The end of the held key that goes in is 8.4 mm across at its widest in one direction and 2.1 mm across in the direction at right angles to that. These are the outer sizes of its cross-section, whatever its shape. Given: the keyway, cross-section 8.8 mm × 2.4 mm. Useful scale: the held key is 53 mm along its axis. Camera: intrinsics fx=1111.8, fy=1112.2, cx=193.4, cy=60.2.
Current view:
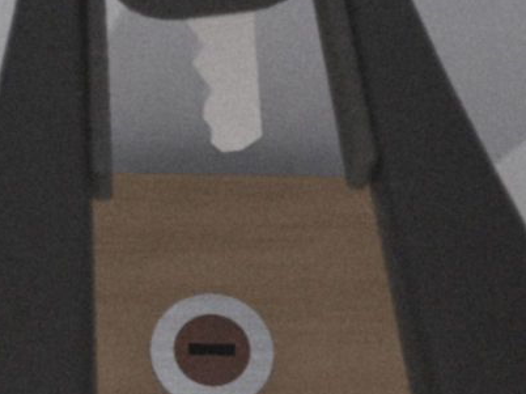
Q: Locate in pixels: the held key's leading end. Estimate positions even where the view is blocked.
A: [231, 144]

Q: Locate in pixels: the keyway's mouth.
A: [212, 349]

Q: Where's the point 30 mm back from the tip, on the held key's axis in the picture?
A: [216, 13]

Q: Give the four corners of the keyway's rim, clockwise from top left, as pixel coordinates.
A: [188, 343], [235, 343], [235, 355], [188, 355]

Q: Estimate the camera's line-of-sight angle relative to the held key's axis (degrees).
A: 30 degrees

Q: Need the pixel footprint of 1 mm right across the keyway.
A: 5.4

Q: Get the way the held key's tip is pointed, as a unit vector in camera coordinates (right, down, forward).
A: [0.08, 0.56, 0.82]

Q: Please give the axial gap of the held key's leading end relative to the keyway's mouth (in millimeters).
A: 69.0 mm

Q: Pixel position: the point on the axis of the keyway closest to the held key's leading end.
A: [242, 132]

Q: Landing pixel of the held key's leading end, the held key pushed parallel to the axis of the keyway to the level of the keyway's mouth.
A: [203, 359]

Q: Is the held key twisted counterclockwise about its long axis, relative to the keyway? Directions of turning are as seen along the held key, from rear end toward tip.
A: yes

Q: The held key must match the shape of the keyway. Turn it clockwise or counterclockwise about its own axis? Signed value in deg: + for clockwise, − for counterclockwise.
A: 4

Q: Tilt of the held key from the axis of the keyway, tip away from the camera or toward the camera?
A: away

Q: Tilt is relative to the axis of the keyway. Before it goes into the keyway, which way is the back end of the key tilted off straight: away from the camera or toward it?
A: The back end is tilted 6° toward the camera.

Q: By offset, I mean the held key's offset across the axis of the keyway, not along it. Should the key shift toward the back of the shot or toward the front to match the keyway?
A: Toward the back

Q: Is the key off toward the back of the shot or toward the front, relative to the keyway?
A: Toward the front

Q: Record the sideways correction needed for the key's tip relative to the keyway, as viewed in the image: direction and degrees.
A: Left, 7°
